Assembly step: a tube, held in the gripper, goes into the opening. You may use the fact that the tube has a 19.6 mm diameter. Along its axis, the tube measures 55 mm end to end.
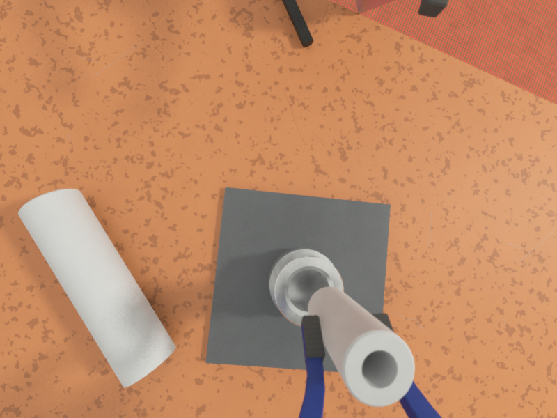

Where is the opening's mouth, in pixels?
(309, 291)
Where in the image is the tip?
(329, 308)
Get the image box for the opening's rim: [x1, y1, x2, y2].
[288, 270, 330, 313]
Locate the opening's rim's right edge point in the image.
(330, 291)
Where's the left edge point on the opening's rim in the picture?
(288, 291)
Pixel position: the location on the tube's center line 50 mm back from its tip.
(372, 360)
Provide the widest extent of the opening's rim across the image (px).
43 px
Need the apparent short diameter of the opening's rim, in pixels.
42 px
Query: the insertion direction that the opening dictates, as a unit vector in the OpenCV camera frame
[-0.07, 0.06, 1.00]
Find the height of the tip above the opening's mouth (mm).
13.0 mm
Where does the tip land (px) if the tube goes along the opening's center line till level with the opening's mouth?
(323, 301)
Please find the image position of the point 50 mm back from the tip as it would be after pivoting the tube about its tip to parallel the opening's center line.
(372, 360)
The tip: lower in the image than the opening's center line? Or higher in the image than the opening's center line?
Lower
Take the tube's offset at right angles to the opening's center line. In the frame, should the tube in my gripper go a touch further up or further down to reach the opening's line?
up
